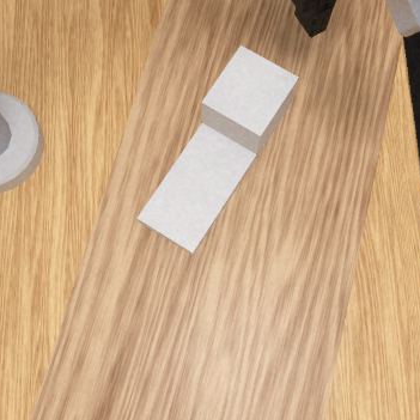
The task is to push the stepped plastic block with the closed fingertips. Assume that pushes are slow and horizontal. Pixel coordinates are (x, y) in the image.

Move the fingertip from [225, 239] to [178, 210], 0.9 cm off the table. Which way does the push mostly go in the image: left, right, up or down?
left

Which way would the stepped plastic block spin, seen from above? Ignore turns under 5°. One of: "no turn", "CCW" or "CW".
CW
